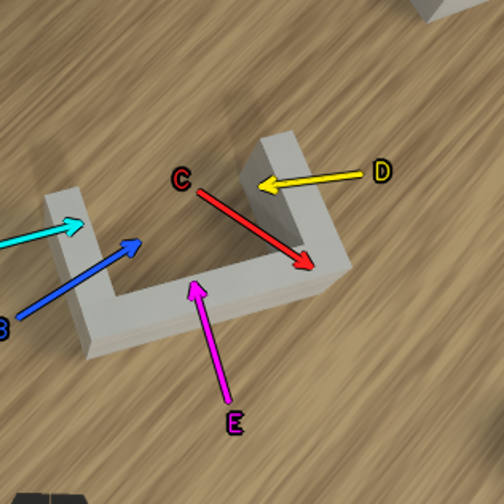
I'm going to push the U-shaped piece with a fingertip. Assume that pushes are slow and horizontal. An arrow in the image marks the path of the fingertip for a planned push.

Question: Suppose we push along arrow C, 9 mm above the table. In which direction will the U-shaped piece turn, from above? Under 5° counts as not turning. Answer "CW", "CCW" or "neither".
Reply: CW
